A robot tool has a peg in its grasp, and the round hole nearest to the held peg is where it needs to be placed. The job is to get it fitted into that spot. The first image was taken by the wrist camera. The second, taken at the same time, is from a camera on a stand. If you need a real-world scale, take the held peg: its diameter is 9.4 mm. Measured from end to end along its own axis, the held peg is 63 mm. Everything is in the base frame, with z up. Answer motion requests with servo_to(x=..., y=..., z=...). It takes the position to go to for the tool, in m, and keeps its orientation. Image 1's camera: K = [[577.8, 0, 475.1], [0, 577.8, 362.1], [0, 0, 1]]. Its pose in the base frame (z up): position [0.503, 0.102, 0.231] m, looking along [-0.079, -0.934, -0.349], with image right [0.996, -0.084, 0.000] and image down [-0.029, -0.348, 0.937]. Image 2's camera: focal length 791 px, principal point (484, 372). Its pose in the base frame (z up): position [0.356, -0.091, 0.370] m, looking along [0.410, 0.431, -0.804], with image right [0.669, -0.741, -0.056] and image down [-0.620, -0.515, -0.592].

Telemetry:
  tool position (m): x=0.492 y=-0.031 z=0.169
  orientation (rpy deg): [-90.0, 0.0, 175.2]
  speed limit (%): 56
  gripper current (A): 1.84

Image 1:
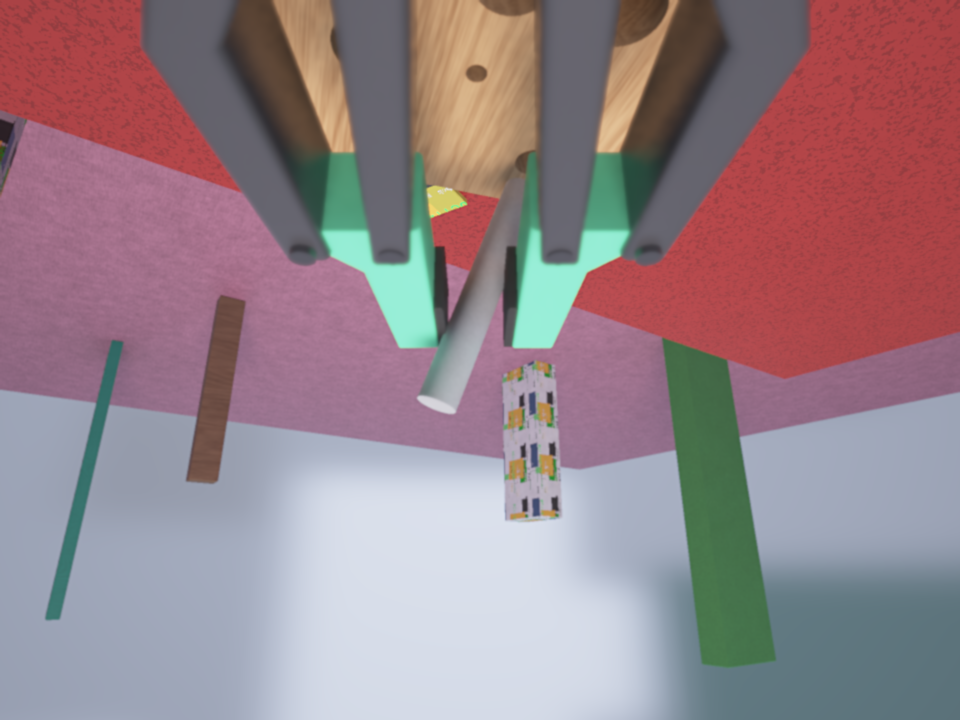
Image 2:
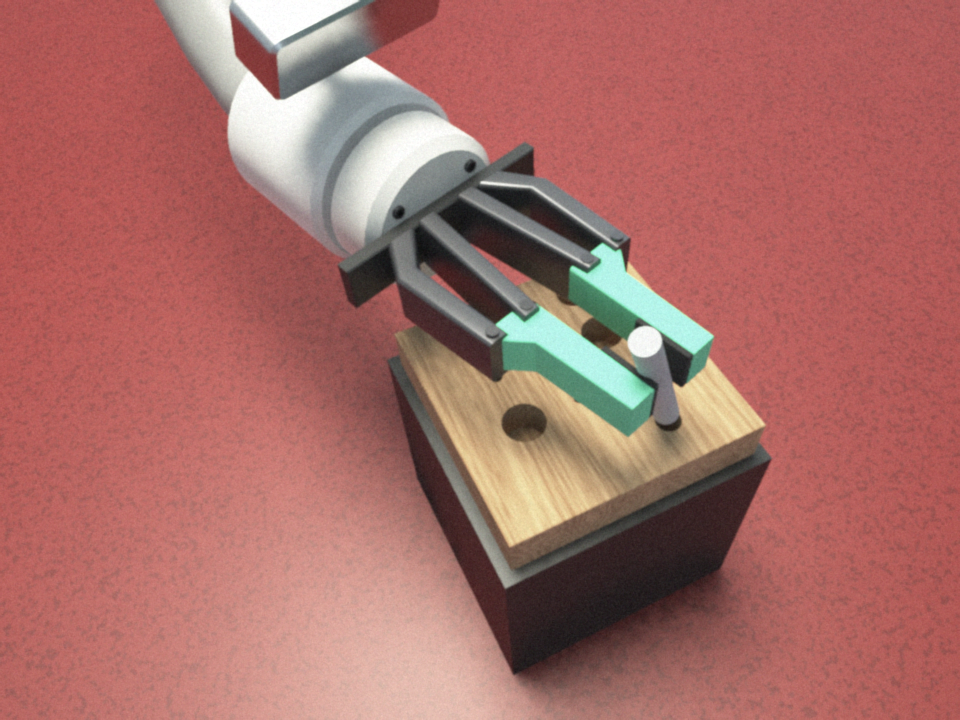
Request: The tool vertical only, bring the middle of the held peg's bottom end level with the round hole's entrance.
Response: servo_to(x=0.492, y=-0.031, z=0.160)
